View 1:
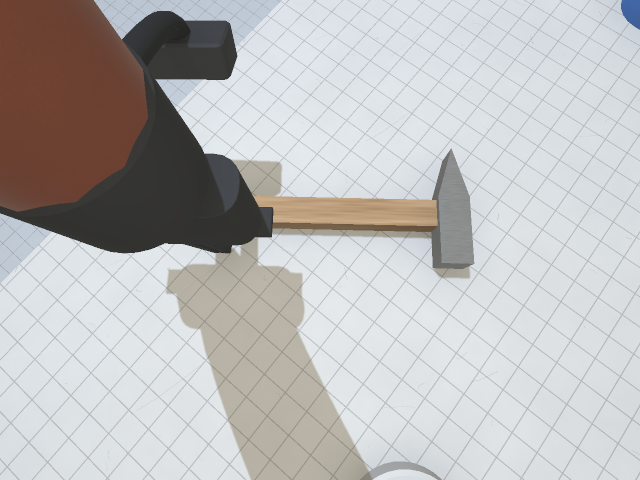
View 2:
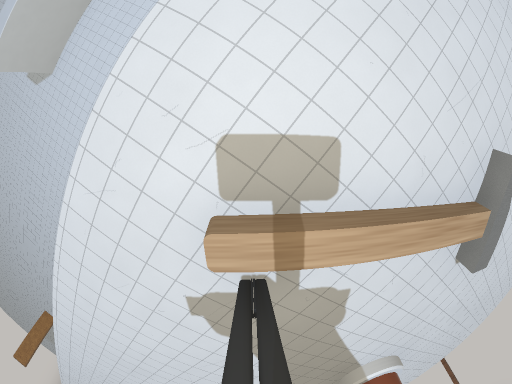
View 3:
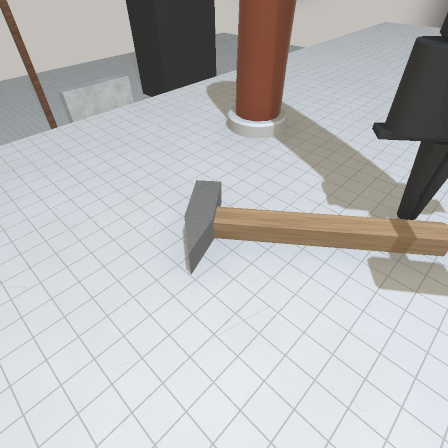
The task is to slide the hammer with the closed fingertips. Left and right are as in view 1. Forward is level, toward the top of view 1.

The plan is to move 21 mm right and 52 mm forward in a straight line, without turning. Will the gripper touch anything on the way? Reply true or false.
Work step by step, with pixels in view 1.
Path of the gripper's tip: (222, 248) to (248, 192)
Height above the table: 5 mm to 5 mm
After 16 mm, a finger hits the hammer at (235, 221).
Answer: true
